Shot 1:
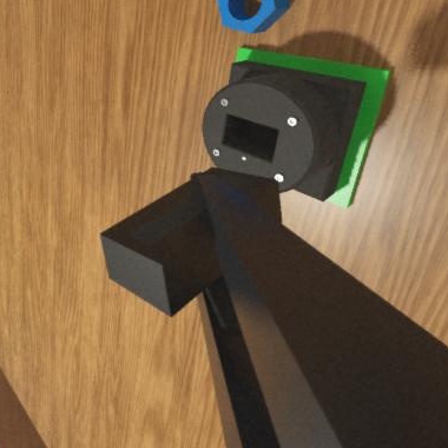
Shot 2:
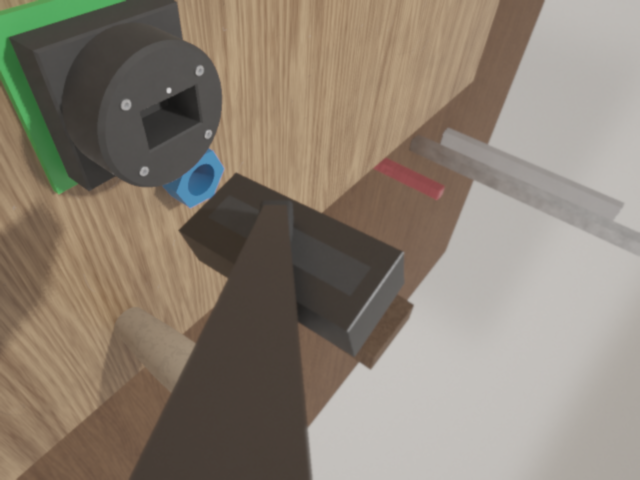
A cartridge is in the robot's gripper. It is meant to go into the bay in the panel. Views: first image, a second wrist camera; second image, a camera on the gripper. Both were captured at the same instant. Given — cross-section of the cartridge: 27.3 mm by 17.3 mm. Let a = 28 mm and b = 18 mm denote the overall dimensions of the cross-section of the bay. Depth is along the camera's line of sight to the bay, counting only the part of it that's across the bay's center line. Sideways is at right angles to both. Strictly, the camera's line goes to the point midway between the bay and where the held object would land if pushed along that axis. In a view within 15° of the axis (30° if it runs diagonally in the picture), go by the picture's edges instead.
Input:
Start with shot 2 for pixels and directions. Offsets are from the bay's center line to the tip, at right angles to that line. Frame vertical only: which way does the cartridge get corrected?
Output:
Toward the top
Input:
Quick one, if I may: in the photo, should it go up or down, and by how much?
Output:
Up, 23 mm
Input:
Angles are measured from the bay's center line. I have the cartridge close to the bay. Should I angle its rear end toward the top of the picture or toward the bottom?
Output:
Bottom
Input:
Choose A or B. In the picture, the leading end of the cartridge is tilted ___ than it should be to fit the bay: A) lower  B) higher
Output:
A
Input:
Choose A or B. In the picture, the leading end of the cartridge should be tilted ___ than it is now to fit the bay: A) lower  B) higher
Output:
B
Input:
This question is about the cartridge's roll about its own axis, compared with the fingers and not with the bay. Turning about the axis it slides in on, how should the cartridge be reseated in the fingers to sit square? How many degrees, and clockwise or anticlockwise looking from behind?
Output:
14 degrees clockwise
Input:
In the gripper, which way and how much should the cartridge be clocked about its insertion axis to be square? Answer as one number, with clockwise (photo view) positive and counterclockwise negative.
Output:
14°
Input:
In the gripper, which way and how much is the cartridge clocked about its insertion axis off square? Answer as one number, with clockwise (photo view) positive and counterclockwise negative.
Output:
-14°
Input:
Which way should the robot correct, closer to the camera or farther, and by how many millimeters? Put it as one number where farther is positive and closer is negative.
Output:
+18 mm
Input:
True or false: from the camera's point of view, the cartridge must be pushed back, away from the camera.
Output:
True
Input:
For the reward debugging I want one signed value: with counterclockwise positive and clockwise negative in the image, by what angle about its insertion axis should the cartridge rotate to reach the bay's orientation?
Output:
-14°
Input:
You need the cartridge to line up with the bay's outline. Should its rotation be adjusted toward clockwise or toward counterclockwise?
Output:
It should be adjusted toward clockwise.
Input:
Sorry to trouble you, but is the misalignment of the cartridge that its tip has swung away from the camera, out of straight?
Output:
Yes
